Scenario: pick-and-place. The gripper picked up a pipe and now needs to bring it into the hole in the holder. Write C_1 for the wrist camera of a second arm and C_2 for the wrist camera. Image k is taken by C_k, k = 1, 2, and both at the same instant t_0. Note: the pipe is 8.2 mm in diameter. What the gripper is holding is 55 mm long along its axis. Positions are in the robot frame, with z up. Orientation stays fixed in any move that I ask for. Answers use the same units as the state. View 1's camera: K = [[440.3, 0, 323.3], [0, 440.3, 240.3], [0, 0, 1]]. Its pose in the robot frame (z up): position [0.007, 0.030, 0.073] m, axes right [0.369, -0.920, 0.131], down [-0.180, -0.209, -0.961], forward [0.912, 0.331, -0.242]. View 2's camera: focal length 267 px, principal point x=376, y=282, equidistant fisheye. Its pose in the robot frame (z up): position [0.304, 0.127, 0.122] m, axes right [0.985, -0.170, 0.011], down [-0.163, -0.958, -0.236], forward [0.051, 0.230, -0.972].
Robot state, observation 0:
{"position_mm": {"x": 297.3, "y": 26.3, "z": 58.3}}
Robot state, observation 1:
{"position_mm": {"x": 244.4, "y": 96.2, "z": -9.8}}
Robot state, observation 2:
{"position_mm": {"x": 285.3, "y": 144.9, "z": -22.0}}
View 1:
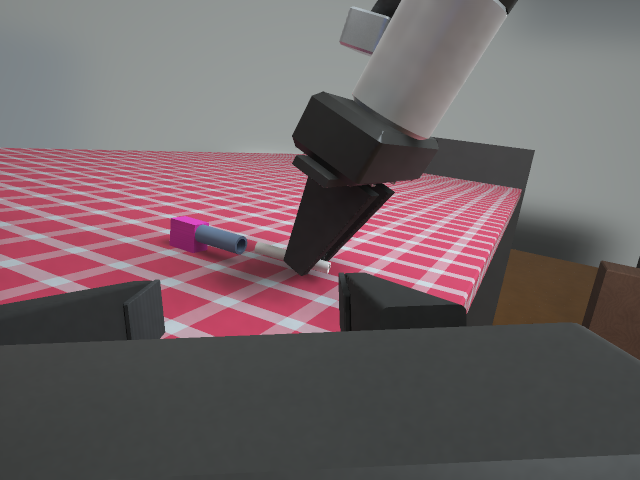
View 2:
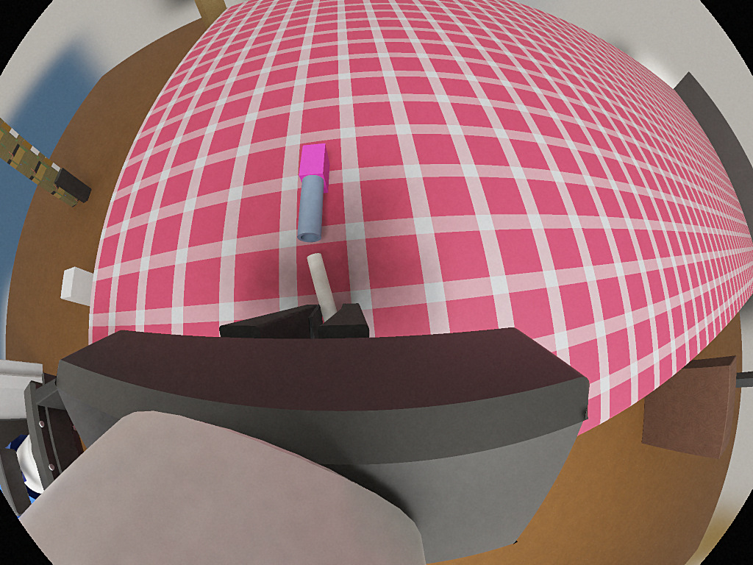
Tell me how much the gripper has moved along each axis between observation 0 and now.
{"x": -12.0, "y": 118.6, "z": -80.3}
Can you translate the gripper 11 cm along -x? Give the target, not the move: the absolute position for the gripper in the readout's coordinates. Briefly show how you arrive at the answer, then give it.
Now at {"x": 285.3, "y": 144.9, "z": -22.0}
Move by {"x": -110.0, "y": 0.0, "z": 0.0}
x: 285.3 - 110.0 = 175.3
y: 144.9 + 0.0 = 144.9
z: -22.0 + 0.0 = -22.0
Final answer: {"x": 175.3, "y": 144.9, "z": -22.0}
